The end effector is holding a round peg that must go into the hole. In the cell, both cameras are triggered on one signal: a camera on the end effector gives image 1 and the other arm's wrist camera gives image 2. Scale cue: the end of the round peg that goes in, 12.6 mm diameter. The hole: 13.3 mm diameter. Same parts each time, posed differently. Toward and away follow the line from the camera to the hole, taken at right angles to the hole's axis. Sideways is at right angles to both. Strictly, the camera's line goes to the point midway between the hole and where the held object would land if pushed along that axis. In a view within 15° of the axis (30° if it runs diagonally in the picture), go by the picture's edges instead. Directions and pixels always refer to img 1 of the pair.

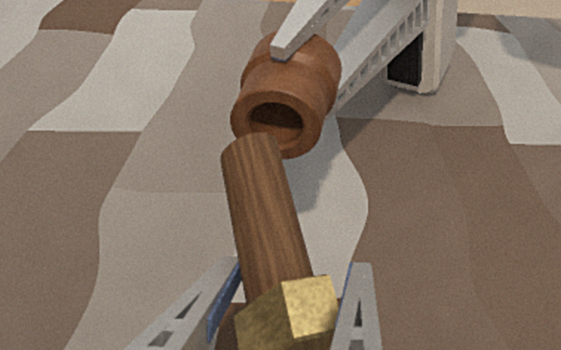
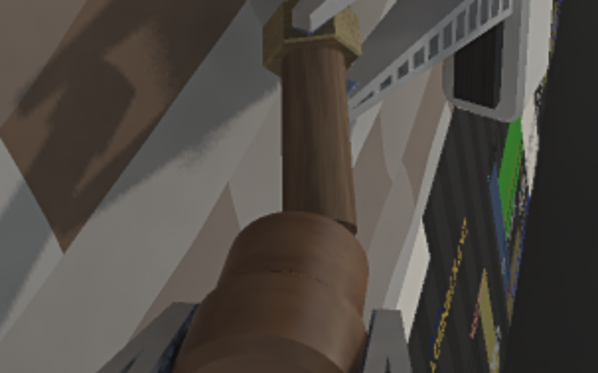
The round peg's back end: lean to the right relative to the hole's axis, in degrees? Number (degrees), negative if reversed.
+29
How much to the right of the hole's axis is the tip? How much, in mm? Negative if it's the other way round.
-3.5
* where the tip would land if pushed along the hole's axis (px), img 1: [261, 120]
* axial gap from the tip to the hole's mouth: 9.6 mm

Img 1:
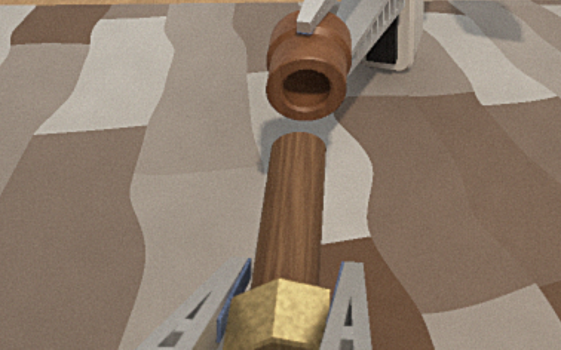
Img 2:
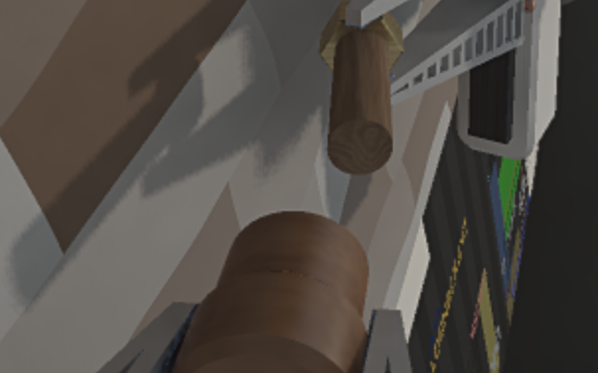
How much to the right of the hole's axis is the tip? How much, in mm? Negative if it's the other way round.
-0.5
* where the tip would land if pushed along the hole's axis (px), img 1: [306, 73]
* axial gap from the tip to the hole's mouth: 27.8 mm

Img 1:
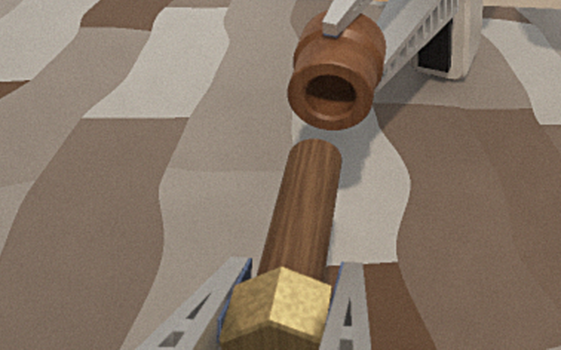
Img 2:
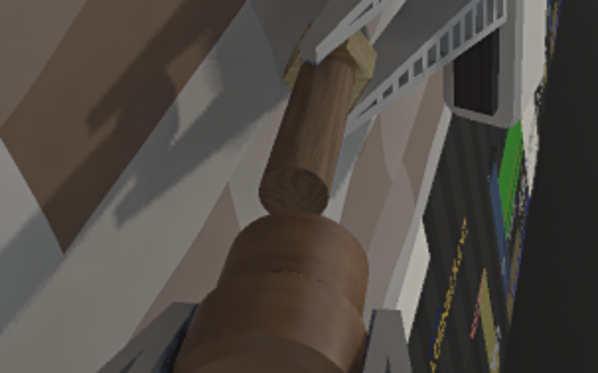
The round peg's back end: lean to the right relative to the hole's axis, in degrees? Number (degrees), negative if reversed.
+2
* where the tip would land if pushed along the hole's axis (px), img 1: [327, 111]
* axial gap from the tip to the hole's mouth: 16.1 mm

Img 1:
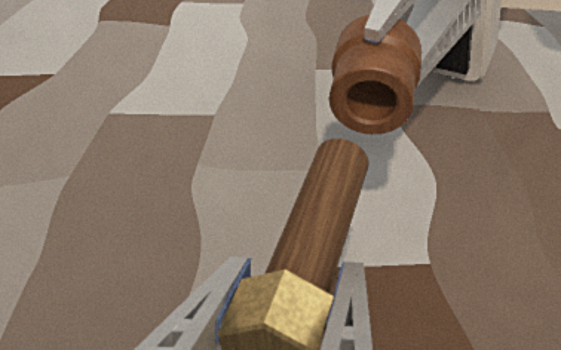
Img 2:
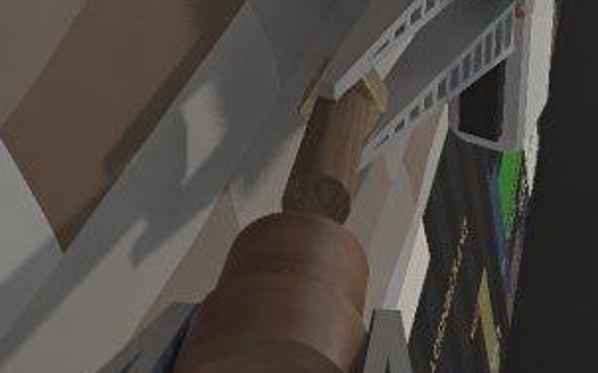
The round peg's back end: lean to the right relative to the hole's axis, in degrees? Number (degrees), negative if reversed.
-8
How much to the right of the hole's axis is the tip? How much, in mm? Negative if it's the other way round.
-4.4
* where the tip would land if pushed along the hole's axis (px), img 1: [353, 104]
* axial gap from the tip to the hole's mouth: 18.1 mm
